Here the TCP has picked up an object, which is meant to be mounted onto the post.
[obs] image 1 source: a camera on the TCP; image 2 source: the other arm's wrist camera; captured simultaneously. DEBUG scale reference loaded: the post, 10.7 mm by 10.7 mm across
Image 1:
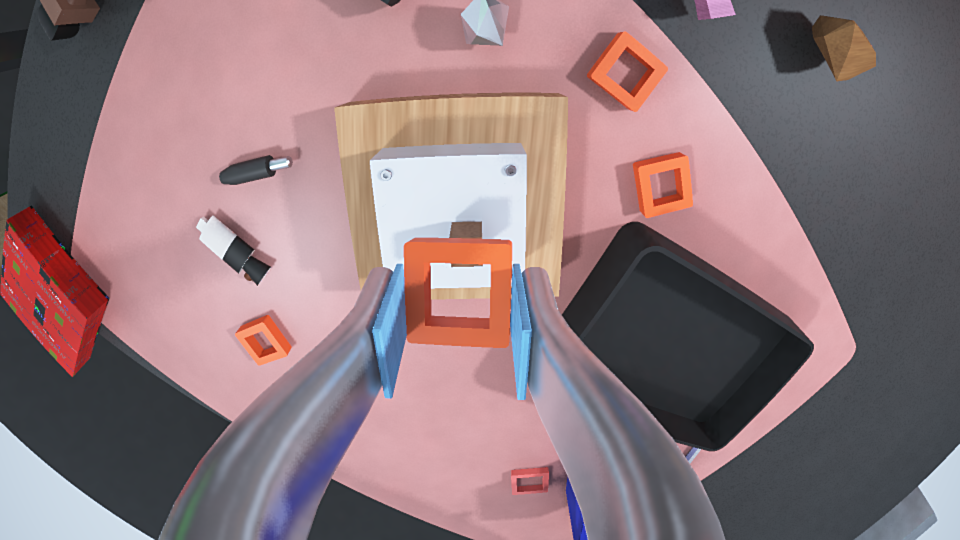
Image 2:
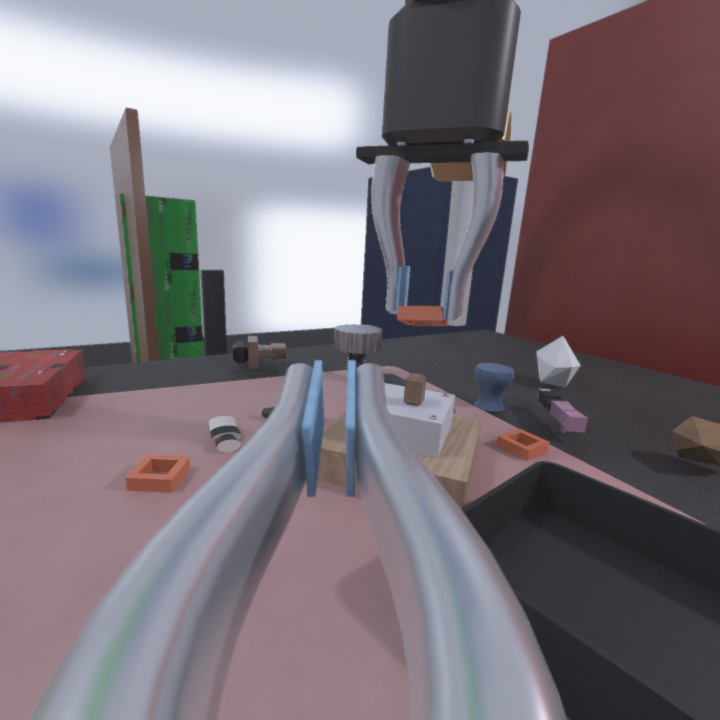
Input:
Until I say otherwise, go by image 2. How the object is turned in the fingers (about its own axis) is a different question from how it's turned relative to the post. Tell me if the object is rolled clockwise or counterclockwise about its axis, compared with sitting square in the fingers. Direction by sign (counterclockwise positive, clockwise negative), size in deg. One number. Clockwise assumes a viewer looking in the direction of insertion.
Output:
-1

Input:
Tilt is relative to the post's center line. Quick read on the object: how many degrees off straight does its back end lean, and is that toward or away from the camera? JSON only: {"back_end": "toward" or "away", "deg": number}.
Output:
{"back_end": "away", "deg": 16}

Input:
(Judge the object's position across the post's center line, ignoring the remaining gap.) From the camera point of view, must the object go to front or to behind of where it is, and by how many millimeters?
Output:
To front, 6 mm

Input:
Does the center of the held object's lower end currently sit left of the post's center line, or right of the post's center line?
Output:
right
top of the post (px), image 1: [466, 255]
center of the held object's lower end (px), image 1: [461, 287]
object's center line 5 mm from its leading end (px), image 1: [458, 292]
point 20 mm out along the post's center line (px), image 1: [464, 285]
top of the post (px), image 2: [416, 375]
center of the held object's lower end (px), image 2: [423, 323]
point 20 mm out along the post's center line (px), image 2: [419, 343]
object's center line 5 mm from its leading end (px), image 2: [423, 314]
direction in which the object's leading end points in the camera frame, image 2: [-0.07, 1.00, 0.00]
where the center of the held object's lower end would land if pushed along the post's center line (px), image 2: [418, 372]
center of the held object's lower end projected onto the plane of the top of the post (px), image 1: [465, 238]

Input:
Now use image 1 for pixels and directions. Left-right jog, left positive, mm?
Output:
-1 mm

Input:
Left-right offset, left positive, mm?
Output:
1 mm
